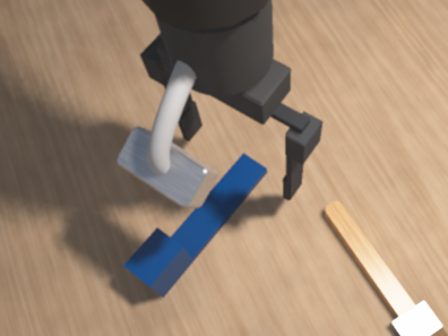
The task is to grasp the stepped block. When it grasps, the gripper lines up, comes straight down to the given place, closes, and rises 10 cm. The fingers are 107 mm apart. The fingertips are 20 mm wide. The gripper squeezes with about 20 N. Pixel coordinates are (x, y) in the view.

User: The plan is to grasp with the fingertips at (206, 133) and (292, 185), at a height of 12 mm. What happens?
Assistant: A finger catches its edge, and pushes it aside.
